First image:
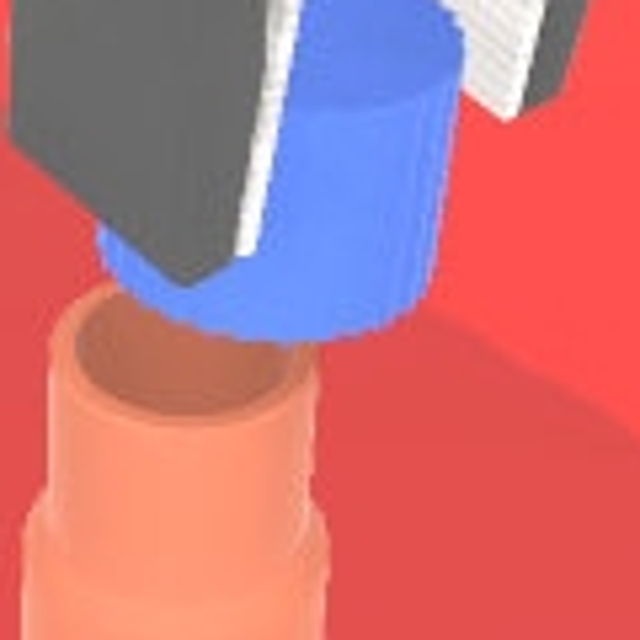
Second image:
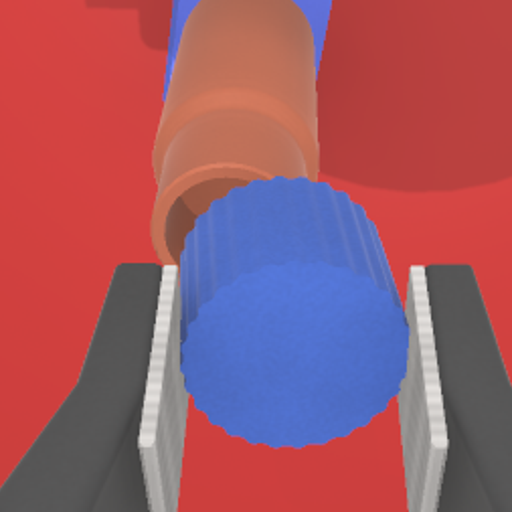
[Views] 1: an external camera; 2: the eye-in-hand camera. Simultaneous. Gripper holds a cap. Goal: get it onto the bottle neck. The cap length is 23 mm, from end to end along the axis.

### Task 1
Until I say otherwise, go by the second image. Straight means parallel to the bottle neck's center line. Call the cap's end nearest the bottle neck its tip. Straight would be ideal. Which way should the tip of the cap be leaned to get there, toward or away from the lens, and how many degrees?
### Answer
Toward the lens, 2°
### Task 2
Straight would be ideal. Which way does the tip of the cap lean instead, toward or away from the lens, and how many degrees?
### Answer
Away from the lens, 2°
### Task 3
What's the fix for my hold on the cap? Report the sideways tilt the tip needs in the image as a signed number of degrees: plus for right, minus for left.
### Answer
5°
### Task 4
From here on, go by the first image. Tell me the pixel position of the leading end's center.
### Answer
[265, 249]
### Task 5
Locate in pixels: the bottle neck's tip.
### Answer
[185, 346]
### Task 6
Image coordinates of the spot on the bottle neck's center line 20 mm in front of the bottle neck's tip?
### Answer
[192, 163]
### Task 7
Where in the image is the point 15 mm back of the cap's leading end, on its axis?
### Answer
[282, 104]
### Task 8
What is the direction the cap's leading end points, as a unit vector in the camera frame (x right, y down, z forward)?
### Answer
[-0.12, 0.85, 0.51]
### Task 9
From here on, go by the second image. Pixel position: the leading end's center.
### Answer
[281, 268]
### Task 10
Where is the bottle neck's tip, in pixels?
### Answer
[228, 235]
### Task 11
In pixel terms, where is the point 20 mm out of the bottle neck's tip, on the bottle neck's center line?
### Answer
[220, 310]
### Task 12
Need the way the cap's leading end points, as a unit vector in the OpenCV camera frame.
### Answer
[-0.08, -0.58, 0.81]
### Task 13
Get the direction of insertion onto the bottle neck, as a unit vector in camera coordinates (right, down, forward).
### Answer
[0.02, -0.60, 0.80]
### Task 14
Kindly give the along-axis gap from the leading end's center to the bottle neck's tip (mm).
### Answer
7.6 mm
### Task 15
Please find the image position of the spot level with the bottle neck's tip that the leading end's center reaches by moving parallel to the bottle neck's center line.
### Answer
[282, 241]
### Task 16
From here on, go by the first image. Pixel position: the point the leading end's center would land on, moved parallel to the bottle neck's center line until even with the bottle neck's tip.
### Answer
[261, 316]
